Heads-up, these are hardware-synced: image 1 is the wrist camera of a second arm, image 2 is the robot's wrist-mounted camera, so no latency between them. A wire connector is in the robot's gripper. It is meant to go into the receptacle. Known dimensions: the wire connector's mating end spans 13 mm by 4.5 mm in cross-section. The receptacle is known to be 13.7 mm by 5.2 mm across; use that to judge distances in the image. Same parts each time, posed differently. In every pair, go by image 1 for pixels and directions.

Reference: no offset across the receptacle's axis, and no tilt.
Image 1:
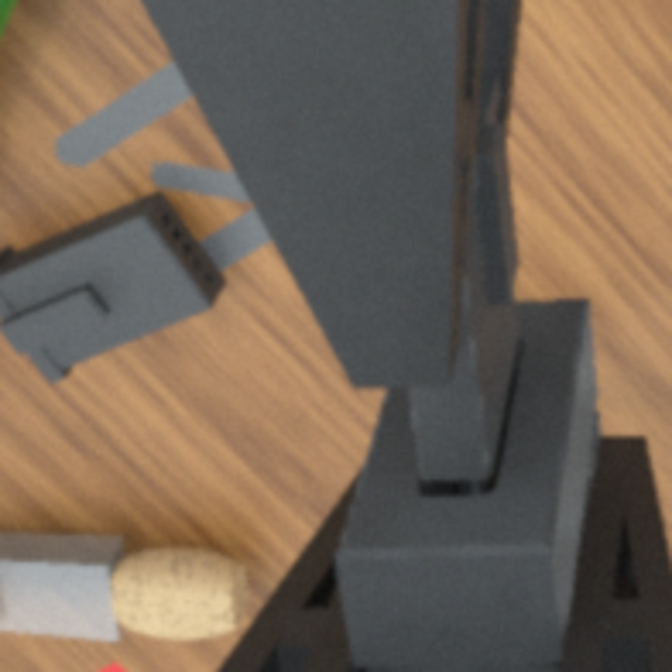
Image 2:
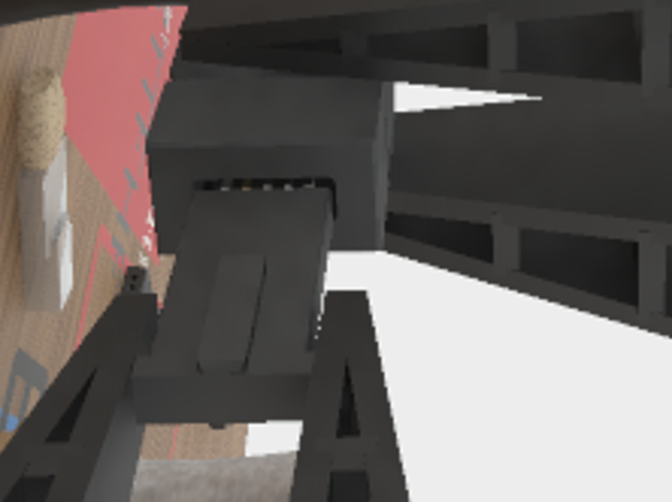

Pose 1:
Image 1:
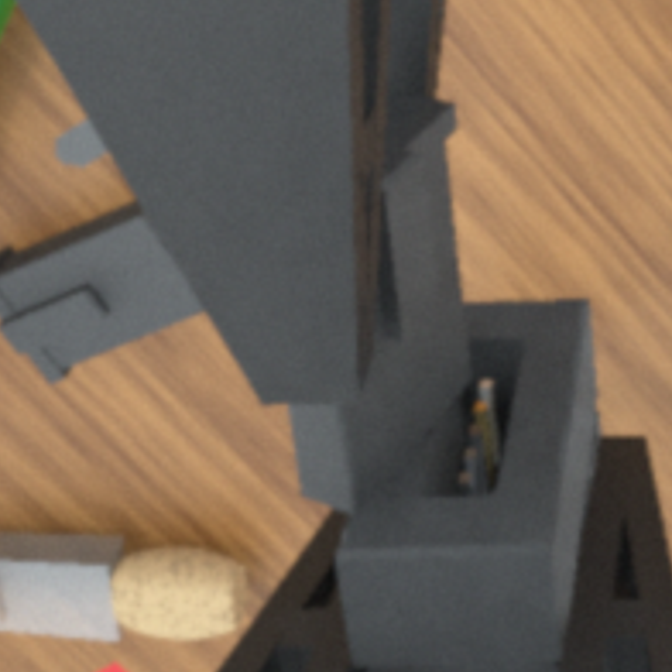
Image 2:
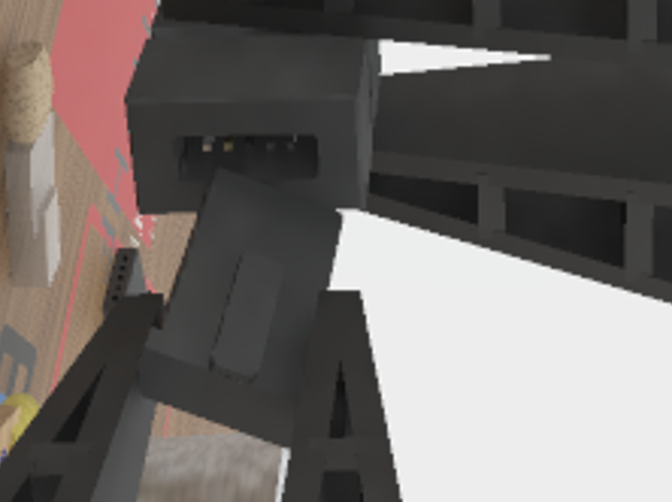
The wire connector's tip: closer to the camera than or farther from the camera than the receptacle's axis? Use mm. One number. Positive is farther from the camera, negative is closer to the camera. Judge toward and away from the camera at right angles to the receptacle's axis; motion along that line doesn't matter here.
-0.8

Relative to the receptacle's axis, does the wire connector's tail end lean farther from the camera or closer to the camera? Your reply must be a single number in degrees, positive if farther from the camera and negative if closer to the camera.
3

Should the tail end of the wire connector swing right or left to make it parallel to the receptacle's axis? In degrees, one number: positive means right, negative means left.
-1

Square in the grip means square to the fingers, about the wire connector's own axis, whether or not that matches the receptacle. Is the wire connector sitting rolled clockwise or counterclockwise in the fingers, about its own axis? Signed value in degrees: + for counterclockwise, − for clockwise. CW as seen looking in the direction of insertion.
-24

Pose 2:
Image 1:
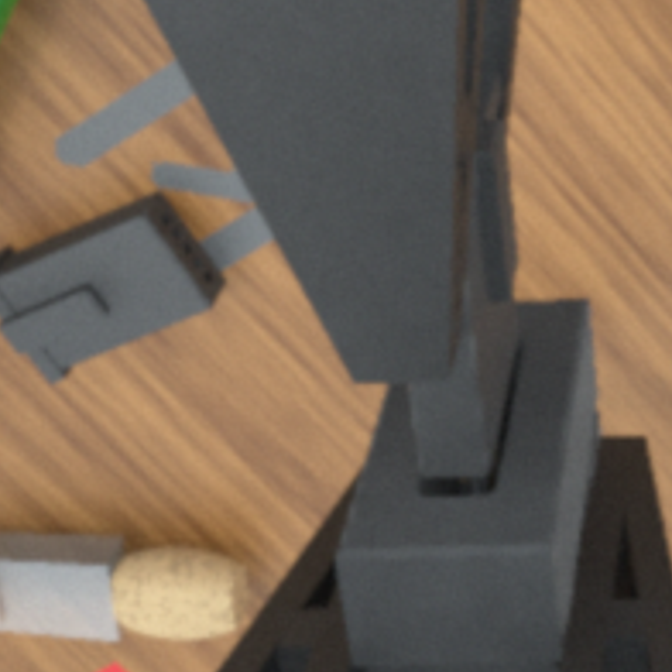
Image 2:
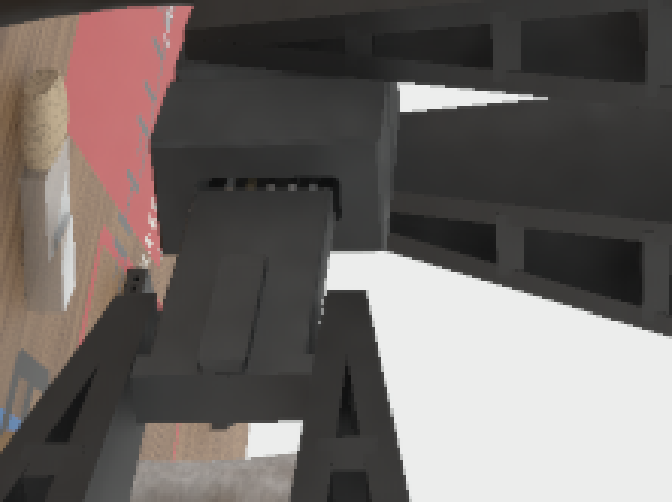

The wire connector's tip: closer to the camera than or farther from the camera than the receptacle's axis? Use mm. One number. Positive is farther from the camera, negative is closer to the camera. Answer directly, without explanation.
0.3

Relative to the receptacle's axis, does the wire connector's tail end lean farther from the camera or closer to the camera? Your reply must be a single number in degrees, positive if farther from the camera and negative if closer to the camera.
0

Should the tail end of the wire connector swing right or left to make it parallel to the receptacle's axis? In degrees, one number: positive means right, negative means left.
0

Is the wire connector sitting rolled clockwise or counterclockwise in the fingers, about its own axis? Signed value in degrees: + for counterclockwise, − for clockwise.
0

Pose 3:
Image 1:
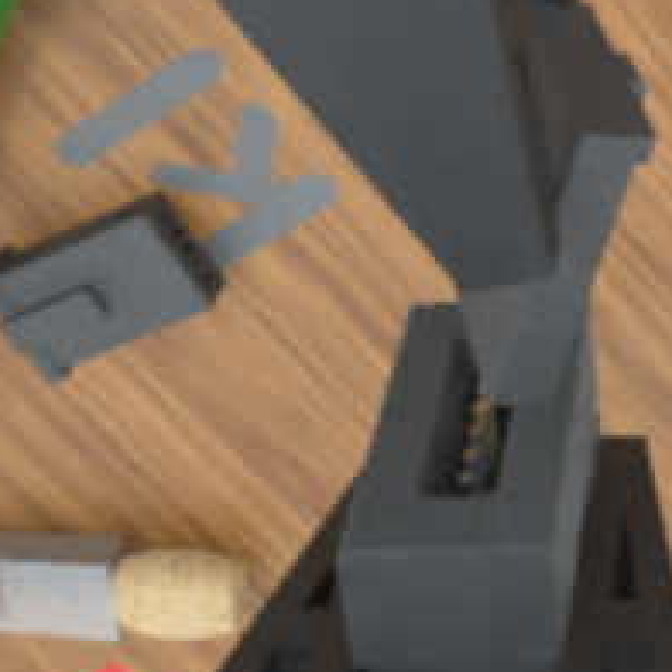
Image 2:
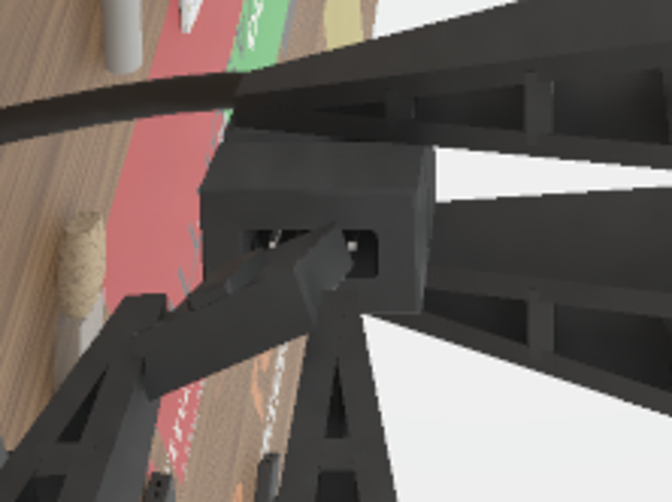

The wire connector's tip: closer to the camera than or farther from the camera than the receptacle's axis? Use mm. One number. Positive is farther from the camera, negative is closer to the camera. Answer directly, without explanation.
1.0

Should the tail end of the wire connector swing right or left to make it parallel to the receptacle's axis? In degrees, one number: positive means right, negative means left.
-20

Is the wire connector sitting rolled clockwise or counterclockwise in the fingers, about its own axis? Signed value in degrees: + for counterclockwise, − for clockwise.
22

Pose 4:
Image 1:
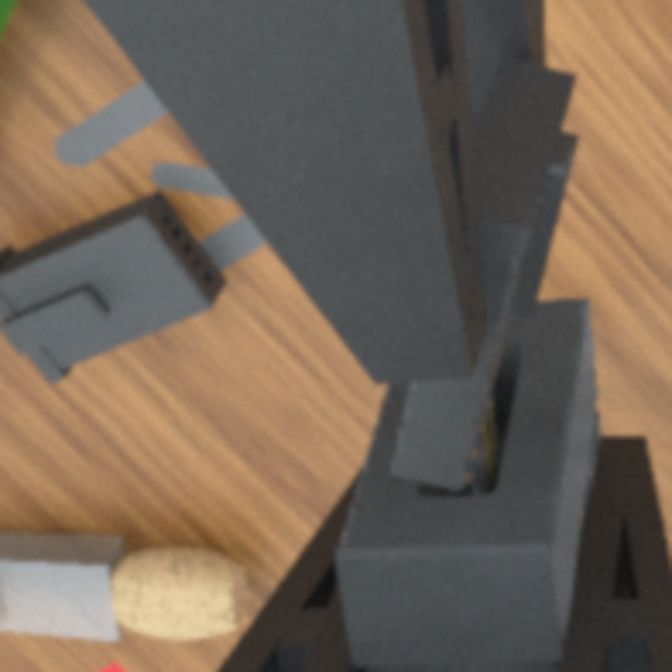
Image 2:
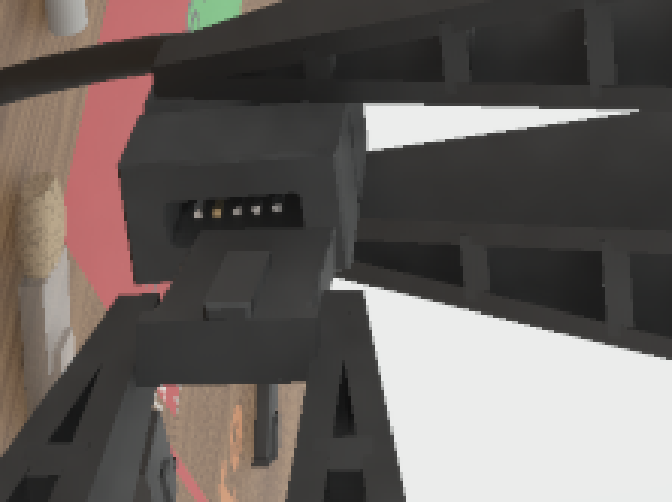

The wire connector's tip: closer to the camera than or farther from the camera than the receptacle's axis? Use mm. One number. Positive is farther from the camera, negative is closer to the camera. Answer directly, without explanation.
-3.8

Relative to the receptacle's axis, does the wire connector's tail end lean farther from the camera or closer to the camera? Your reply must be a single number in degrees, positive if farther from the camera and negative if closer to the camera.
-6

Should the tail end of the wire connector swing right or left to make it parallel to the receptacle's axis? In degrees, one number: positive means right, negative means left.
-15

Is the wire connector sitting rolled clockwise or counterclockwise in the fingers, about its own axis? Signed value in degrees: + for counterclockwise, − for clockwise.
0
